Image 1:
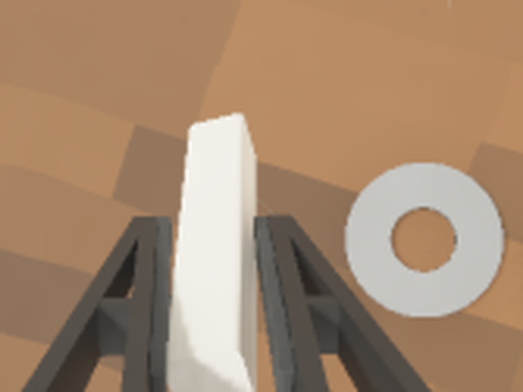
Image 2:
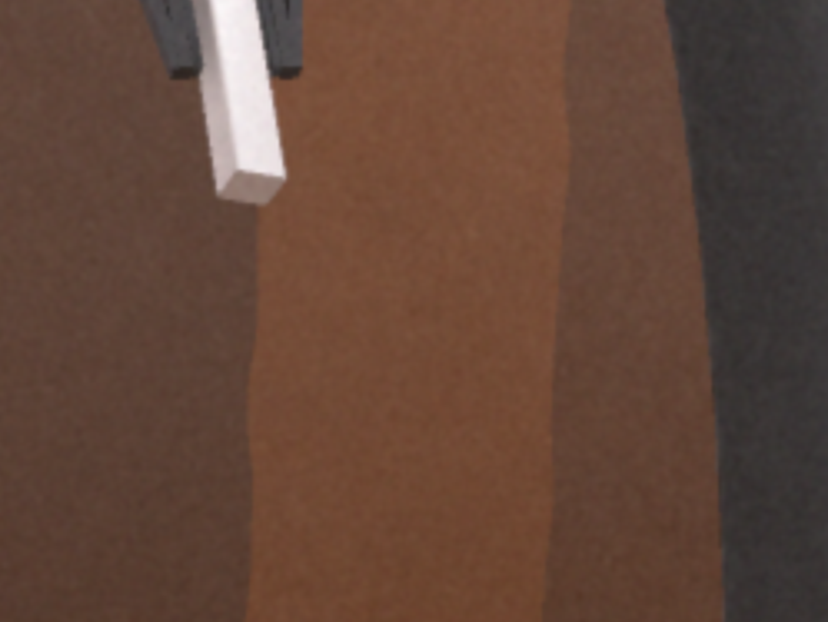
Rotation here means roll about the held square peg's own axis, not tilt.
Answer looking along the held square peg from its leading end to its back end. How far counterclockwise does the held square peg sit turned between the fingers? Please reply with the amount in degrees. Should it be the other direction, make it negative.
-16

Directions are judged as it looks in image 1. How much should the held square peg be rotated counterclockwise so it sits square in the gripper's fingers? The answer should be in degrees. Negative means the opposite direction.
-16

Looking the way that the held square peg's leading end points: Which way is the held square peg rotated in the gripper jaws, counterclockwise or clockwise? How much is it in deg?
16° counterclockwise

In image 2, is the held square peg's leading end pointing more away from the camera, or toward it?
toward
